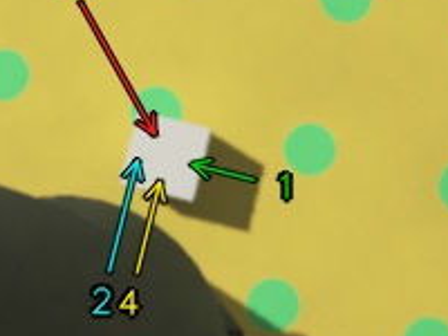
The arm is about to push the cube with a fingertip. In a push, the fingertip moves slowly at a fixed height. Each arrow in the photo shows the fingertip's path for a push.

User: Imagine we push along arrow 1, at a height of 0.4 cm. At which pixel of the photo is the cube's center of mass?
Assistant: (168, 156)

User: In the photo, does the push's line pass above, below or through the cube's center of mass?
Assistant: Through it

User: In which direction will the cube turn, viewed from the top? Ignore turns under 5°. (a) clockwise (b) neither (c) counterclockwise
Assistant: b
